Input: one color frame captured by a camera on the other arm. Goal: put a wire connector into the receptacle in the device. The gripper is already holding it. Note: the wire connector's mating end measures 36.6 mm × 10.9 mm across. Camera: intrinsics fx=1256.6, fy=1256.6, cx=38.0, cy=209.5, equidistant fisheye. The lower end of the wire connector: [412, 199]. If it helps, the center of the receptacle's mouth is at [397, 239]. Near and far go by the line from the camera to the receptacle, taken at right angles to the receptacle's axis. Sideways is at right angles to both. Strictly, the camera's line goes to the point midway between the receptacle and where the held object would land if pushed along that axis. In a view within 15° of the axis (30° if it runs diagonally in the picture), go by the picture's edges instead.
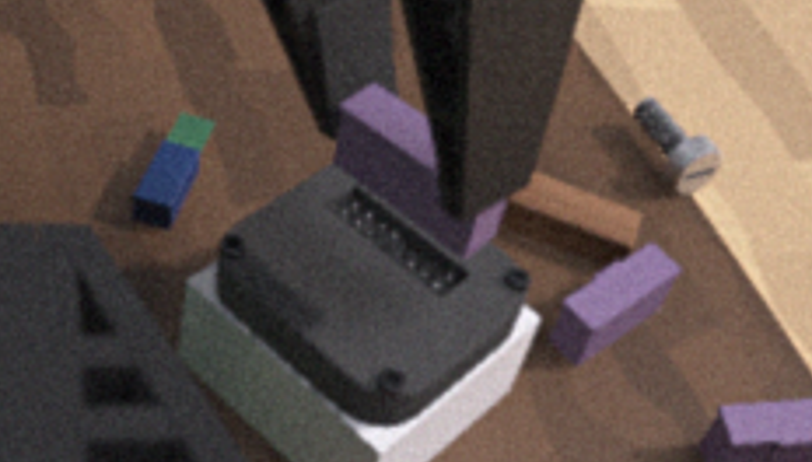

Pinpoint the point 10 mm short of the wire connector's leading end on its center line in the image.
[421, 165]
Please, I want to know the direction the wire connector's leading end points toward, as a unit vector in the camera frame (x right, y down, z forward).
[0.02, 0.70, 0.71]
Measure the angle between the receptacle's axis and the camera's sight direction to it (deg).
44.9
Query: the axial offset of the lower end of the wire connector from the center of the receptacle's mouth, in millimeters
25.0
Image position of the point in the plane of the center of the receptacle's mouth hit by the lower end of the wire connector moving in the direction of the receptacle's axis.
[390, 278]
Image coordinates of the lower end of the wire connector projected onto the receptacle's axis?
[418, 161]
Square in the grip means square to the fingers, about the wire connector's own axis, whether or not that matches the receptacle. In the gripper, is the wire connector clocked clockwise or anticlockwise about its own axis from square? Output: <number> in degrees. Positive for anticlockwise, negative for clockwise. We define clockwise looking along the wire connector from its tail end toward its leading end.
13.5
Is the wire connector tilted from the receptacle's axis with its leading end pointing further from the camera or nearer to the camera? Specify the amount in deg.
0.2° nearer
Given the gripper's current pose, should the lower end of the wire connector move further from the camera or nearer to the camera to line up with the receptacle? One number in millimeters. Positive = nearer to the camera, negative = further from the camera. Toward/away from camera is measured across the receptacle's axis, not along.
-12.4
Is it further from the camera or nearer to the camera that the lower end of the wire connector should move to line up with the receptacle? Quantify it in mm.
12.4 mm further
